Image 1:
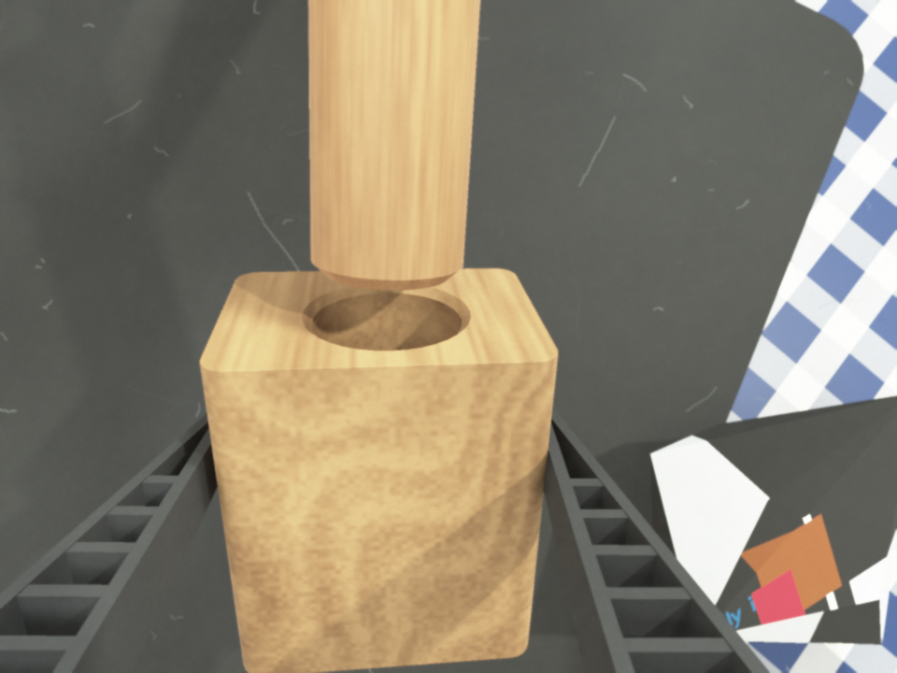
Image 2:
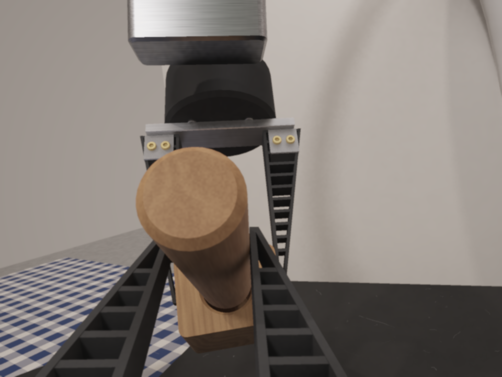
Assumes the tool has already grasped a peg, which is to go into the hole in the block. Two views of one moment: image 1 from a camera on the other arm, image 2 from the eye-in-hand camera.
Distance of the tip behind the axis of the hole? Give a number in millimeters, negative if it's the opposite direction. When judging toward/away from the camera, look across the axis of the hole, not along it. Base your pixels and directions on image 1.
0
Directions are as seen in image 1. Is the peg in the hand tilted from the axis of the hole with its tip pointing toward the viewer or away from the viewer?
toward
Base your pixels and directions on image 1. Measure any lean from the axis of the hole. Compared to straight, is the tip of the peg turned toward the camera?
Yes
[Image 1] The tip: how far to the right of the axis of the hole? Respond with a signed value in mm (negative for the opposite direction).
0
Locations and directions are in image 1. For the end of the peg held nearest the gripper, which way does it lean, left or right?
right
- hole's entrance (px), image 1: (387,313)
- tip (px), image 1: (387,273)
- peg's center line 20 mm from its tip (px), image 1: (391,136)
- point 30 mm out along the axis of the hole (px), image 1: (384,111)
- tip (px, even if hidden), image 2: (225,282)
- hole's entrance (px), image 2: (226,286)
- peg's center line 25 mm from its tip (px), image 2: (221,271)
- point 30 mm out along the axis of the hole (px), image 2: (223,265)
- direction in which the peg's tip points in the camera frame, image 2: [0.01, 0.39, 0.92]
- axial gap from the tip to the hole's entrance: 6 mm
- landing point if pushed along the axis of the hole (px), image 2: (226,286)
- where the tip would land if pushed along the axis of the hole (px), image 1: (387,312)
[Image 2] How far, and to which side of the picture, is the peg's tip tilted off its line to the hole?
2° to the right
